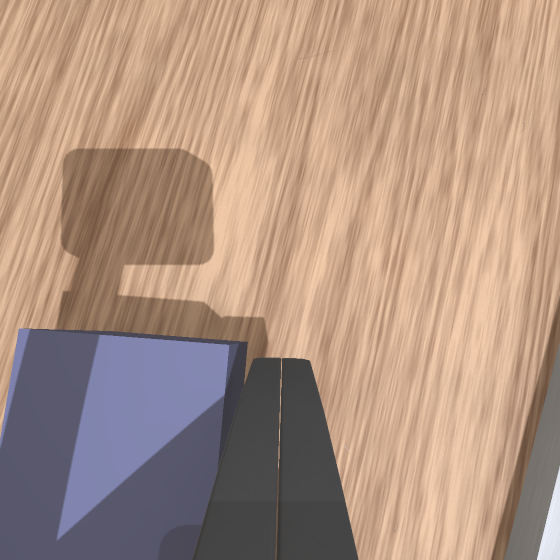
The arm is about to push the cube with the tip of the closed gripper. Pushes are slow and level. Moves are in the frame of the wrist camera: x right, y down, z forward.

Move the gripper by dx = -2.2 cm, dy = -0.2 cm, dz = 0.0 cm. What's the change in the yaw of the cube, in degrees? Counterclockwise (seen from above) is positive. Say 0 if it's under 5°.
7

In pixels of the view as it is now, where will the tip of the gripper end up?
[198, 360]

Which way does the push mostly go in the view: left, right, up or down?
left

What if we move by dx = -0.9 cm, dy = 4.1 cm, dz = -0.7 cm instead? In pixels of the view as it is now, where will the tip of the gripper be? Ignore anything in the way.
[246, 540]

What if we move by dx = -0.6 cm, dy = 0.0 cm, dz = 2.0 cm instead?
[261, 354]

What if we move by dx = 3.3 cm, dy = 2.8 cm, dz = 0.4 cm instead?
[401, 466]

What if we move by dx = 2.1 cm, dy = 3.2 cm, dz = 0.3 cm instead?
[358, 484]
